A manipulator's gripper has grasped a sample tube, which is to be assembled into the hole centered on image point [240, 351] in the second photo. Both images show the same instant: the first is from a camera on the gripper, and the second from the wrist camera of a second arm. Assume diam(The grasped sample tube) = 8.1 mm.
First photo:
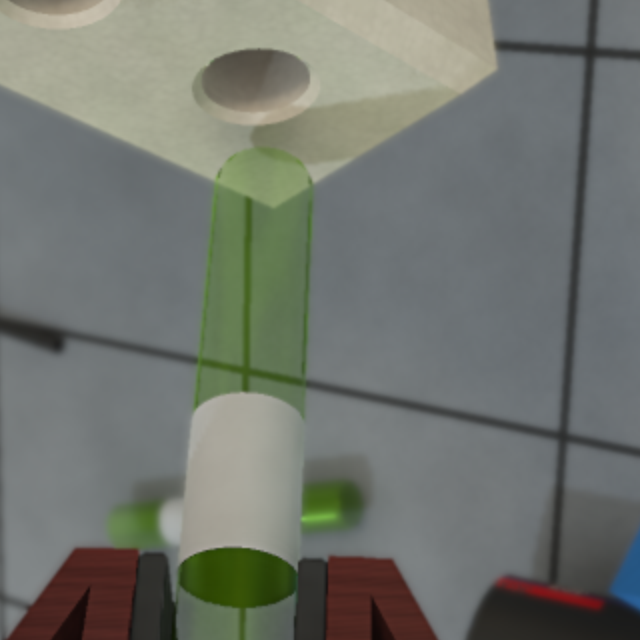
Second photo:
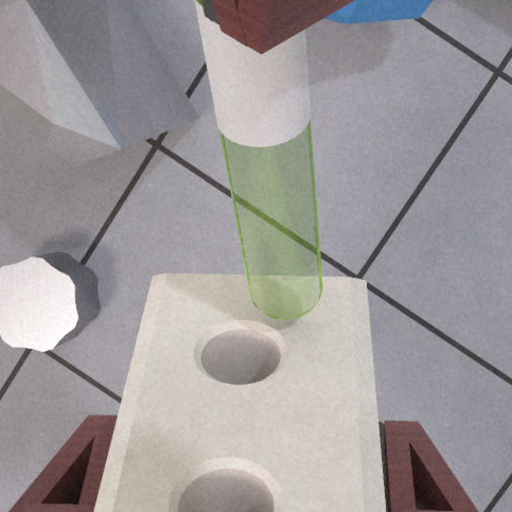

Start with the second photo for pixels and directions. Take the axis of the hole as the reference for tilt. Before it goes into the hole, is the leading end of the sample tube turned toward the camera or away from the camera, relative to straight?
away

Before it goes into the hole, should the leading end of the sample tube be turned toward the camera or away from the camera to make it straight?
toward
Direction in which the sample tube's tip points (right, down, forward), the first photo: [0.04, -0.77, 0.63]
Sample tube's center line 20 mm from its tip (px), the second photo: [269, 157]
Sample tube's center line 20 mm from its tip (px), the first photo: [251, 372]
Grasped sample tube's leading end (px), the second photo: [286, 293]

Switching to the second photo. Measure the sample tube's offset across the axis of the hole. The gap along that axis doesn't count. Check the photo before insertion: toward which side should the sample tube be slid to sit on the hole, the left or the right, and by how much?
The left, 5.1 mm

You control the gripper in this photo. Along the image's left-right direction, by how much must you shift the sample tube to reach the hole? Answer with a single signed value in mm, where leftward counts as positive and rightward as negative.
+5.1 mm
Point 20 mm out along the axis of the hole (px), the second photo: [234, 196]
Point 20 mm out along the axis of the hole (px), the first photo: [267, 310]

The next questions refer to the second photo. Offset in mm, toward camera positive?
-4.9 mm

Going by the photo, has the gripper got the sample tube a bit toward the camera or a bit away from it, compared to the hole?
A bit away from the camera, 4.9 mm.
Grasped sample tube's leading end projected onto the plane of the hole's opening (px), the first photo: [262, 138]
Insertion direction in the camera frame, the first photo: [-0.05, -0.88, 0.47]
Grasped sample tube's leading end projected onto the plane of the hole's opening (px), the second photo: [286, 320]
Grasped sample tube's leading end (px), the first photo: [264, 178]
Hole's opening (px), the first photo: [256, 88]

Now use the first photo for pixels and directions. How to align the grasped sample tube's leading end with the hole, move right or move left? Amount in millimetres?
0.3 mm left
